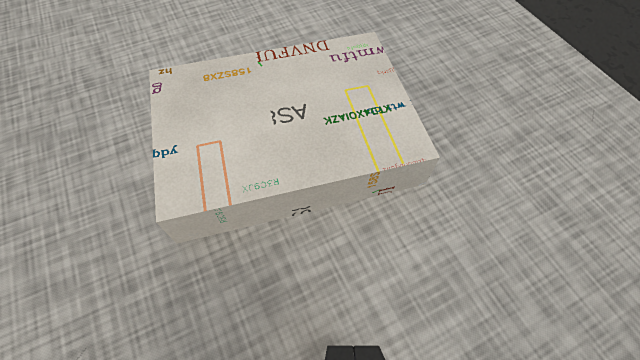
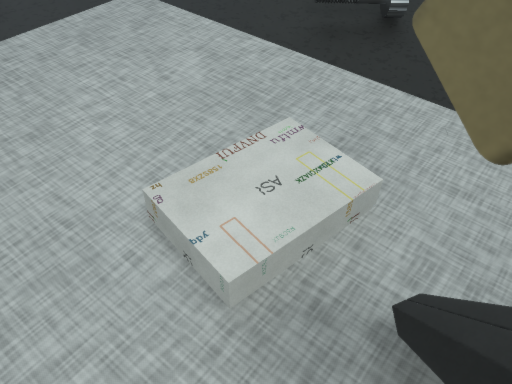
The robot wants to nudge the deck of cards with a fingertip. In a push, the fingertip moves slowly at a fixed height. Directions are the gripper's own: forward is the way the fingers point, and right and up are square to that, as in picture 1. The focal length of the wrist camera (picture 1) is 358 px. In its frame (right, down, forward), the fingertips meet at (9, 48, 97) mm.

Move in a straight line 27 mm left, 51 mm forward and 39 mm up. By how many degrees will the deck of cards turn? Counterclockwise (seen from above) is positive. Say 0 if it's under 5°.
-15

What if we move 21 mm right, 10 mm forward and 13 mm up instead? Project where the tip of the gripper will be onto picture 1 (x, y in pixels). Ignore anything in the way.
(427, 295)

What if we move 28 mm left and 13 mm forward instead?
(257, 320)

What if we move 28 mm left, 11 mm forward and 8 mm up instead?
(254, 306)
